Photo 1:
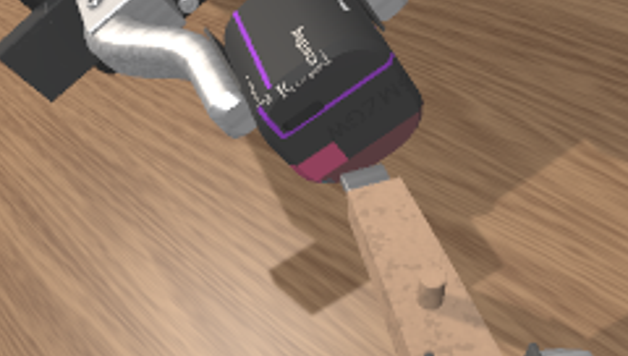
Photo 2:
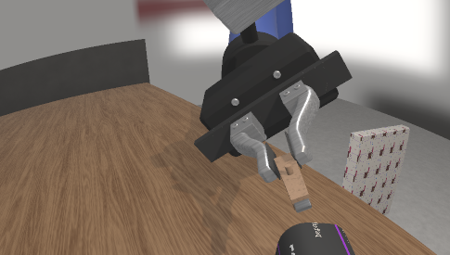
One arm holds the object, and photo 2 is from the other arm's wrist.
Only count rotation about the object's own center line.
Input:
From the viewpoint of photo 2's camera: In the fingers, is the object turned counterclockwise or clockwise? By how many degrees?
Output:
clockwise, 12°
